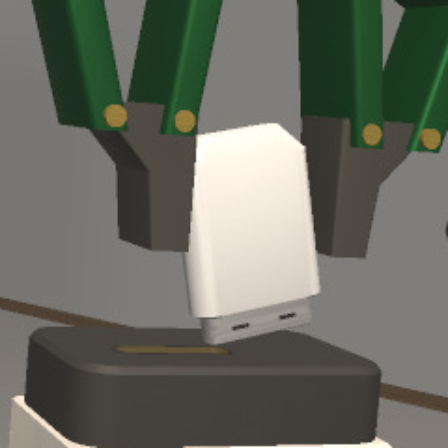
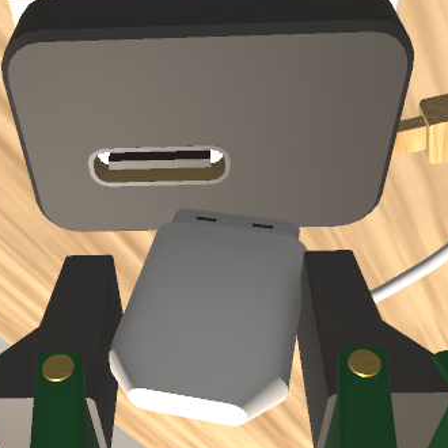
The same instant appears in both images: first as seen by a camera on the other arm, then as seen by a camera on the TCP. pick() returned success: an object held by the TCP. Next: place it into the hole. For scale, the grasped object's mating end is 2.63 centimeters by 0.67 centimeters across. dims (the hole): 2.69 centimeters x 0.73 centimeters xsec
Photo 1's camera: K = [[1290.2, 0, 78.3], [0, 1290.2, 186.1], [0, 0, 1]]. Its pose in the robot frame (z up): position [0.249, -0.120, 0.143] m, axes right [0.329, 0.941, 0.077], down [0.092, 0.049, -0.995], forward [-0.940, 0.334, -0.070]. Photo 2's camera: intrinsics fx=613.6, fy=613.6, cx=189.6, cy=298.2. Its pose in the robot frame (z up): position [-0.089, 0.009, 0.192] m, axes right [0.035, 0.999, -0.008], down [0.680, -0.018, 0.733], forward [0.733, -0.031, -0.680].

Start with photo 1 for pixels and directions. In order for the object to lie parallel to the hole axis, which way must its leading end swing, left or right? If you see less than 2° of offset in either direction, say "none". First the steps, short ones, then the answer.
Leading end at (258,331)
30 mm back along its center line: (243,199)
If it were straight, that would be at (270,197)
The difference has a component of 26.9 px left
At about 4.59 px/mm, that's 26.9 / 4.59 = 5.9 mm
Its rear end leans asin(5.9 / 30) = 11° that way, so its leading end points right
Answer: Left

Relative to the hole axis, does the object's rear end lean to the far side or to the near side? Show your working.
If it were straight, the object would be seen about 80° from end-on
It's seen about 74° from end-on
Its rear end leans 80 - 74 = 6° to the near side, so its leading end points to the far side
Answer: Near side

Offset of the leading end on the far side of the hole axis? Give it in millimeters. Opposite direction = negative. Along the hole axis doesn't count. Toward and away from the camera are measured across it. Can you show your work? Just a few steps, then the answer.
Photo 1: leading end at (258,331), hole at (172,350)
Photo 2: leading end at (236,225), hole at (159,166)
Let g be the gap along the axis, d the offset away from photo 1's camera, and s the offset to the right in photo 1
s ≈ 18.7 mm
In photo 1 it looks 5.9 mm out along the axis: 0.98 g + 0.19 d - 0.01 s = 5.9
In photo 2 it looks 10.8 mm out along the axis: 0.58 g - 0.77 d + 0.26 s = 10.8
Solving: g = 6.7 mm, d = -2.6 mm
Answer: -2.6

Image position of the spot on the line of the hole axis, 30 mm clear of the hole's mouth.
(183,218)

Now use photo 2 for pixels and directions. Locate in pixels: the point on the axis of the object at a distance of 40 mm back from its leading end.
(193,380)

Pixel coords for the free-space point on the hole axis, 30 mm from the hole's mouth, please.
(152,269)

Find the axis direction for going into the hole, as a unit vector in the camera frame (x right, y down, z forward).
[0.01, -0.73, 0.68]

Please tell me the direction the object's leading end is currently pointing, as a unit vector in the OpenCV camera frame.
[0.23, -0.72, 0.65]

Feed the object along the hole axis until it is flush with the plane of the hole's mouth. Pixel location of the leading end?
(235,205)

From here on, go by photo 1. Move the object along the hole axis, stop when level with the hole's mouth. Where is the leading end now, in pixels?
(256,360)

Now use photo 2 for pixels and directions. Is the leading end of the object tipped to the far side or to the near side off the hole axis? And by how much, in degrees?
Near side, 1°

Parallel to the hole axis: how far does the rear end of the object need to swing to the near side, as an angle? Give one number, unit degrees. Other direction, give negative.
+1
